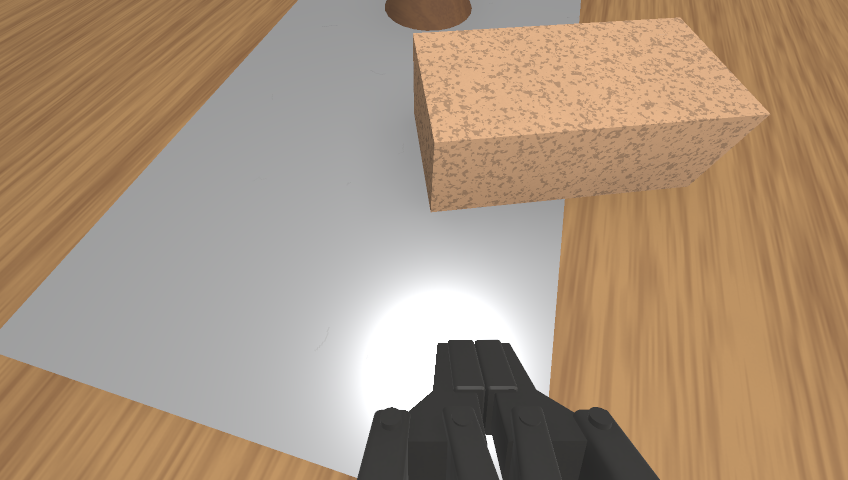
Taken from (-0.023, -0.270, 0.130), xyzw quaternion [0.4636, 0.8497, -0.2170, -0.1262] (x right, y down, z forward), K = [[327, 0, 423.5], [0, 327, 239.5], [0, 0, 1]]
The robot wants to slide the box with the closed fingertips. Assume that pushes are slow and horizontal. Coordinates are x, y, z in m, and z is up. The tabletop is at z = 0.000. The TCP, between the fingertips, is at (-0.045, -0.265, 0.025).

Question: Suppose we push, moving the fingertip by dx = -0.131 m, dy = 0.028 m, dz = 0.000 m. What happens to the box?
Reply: It slides, and turns counterclockwise by about 15° (seen from above).
